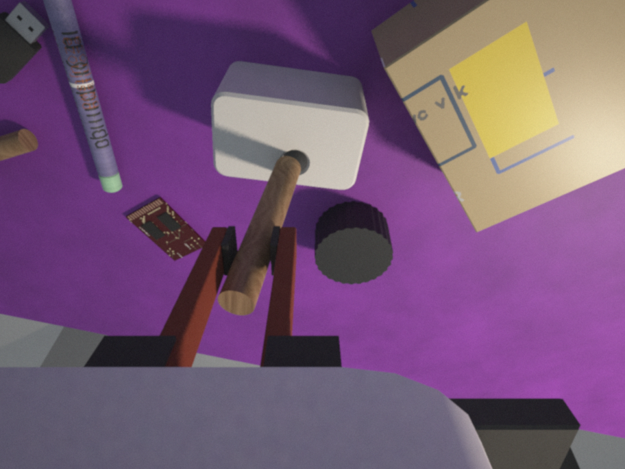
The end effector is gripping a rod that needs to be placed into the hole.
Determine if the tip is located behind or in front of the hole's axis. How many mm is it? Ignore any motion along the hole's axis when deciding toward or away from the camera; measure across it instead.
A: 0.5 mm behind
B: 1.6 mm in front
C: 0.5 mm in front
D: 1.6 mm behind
D
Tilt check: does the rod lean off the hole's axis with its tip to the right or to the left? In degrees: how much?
8° right
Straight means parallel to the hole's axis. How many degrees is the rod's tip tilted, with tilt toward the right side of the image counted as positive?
8°
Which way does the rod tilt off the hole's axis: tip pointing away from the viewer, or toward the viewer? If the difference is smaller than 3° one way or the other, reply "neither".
neither
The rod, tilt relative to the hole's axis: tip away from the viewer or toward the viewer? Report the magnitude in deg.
2° toward
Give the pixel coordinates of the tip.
(288, 167)
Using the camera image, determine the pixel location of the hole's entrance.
(294, 162)
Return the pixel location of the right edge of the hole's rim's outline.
(307, 164)
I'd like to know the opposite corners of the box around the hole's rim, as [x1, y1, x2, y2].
[281, 150, 307, 174]
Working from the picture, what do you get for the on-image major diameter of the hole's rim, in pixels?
26
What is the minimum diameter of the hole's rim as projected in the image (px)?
23
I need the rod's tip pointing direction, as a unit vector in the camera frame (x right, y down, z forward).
[0.16, -0.66, 0.73]
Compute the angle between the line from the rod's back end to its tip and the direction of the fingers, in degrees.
17
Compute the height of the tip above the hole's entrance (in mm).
2.2
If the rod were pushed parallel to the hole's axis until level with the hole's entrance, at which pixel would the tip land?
(288, 164)
